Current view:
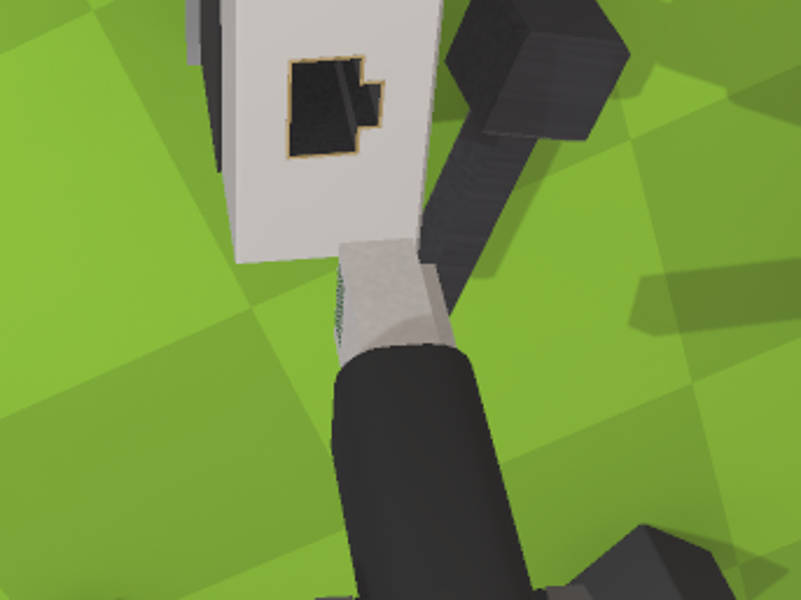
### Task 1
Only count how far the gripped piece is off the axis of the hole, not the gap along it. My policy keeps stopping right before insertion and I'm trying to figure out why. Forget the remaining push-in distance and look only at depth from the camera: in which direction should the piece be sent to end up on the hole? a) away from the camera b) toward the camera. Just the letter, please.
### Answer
a
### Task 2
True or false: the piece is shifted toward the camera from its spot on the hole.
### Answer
True
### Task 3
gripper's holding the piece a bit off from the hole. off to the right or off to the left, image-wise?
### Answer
to the right
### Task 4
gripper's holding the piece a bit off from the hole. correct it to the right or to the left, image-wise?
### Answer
to the left
